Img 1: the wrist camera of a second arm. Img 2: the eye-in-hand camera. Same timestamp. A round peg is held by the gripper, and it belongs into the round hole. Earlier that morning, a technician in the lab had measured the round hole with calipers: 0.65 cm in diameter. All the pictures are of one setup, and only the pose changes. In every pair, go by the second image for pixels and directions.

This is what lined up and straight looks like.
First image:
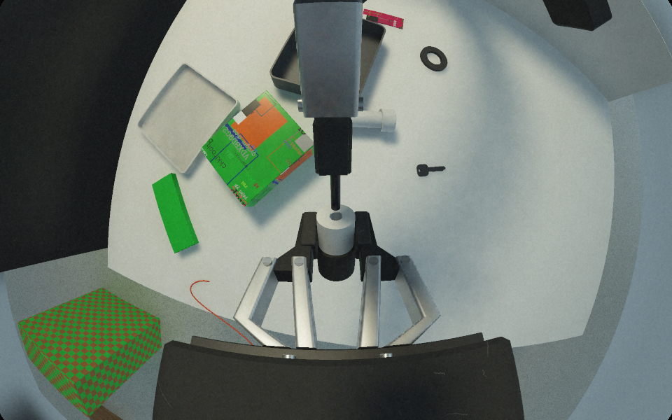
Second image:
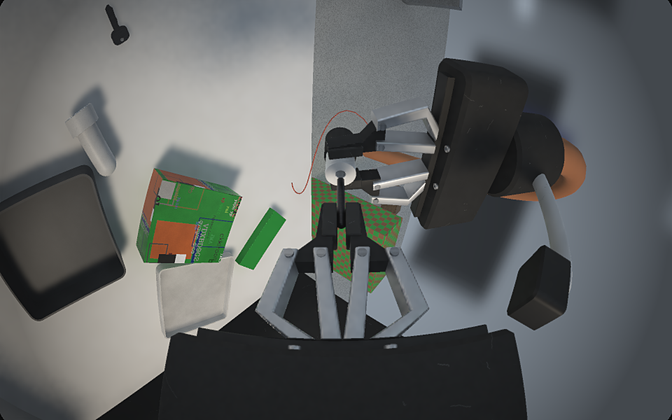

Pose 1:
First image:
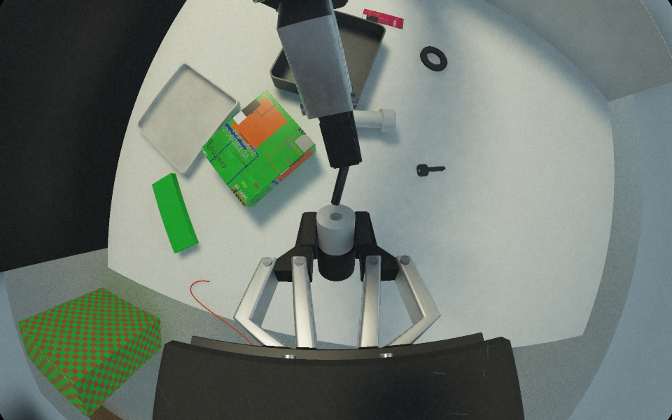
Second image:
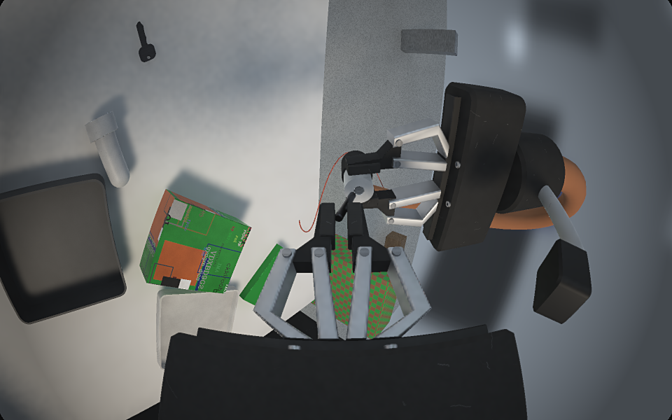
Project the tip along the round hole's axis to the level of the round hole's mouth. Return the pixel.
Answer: (352, 191)

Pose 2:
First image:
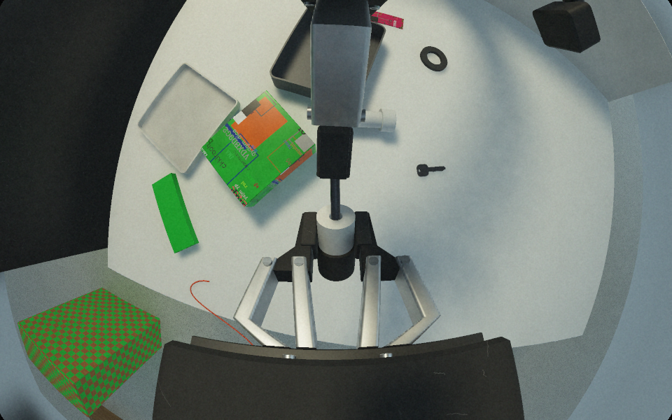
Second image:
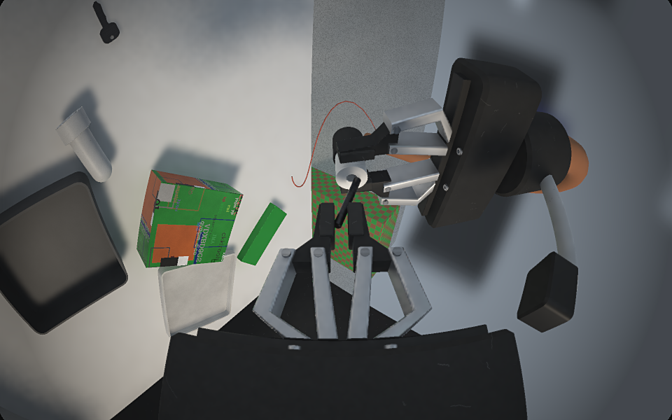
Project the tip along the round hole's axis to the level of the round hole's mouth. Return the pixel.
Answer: (357, 178)

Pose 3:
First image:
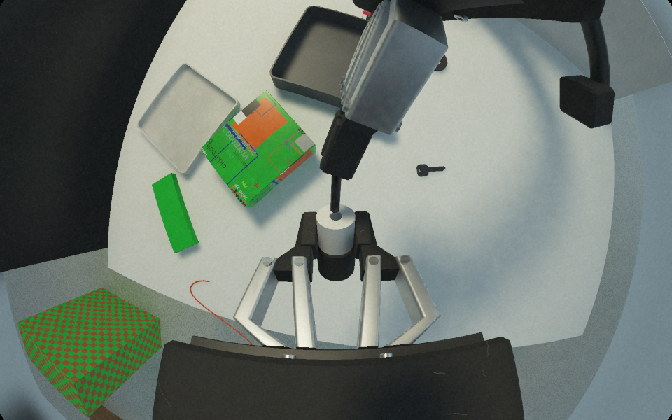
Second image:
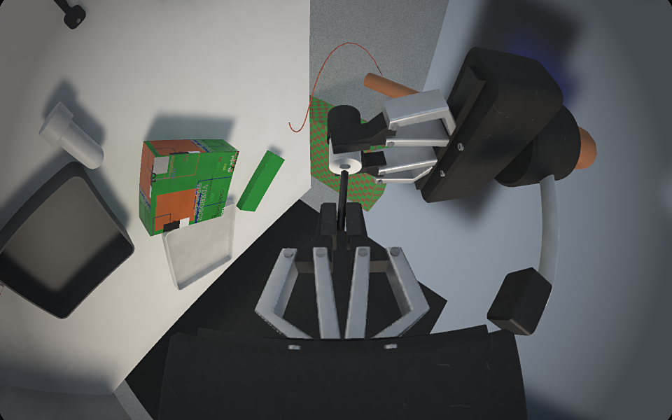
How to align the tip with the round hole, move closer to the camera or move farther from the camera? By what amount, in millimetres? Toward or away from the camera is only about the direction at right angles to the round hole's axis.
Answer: Closer, 0.4 mm
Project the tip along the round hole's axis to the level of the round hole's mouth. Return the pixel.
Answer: (344, 167)
